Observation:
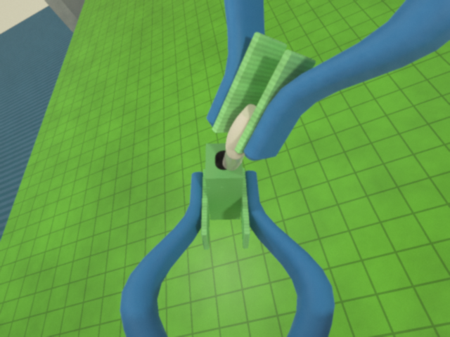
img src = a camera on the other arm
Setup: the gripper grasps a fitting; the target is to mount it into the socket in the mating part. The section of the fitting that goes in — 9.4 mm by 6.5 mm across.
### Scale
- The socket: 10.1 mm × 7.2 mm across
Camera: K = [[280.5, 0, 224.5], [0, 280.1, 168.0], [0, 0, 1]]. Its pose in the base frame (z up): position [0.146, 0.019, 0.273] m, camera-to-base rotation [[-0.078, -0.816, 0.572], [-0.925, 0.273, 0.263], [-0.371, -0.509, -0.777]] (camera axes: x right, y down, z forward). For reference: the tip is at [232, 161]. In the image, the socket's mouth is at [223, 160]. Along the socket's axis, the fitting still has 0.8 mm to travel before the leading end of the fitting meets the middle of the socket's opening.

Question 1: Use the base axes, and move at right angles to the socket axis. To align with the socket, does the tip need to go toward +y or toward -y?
+y
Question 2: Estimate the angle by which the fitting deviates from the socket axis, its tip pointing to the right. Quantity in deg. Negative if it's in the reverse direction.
-10
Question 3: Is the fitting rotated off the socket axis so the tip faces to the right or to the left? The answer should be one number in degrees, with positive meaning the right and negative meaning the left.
-10
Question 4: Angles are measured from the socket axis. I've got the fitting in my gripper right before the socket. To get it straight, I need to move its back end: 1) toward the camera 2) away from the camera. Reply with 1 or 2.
2
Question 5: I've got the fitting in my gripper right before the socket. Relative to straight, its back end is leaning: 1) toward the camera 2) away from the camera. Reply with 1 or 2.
1
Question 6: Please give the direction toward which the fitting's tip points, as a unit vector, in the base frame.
[0.09, 0.51, -0.86]
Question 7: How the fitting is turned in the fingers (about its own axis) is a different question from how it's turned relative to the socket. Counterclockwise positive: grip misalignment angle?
+18°
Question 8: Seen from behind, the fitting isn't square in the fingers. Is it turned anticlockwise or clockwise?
anticlockwise
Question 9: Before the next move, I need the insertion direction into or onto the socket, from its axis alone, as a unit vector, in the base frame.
[0.00, 0.36, -0.93]
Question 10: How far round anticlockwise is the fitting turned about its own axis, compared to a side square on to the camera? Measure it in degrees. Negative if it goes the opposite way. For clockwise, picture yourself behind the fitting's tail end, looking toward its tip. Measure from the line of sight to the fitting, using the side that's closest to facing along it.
-17
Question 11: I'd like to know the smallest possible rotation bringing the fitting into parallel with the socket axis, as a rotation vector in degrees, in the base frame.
[-9, 5, 2]
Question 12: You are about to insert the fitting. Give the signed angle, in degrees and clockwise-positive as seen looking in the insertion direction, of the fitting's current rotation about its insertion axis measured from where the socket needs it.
+35°
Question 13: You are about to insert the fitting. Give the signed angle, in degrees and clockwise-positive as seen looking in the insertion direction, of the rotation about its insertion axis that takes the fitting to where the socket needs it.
-35°
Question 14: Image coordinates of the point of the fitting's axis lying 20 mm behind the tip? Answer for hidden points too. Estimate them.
[243, 131]
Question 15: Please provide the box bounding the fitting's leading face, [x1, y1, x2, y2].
[223, 153, 241, 170]
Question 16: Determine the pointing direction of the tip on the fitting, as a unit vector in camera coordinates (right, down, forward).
[-0.16, 0.50, 0.85]
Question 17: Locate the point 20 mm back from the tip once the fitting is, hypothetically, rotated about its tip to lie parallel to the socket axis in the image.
[233, 127]
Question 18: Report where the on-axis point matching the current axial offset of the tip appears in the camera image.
[223, 158]
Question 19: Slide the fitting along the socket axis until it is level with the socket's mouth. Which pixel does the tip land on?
[232, 162]
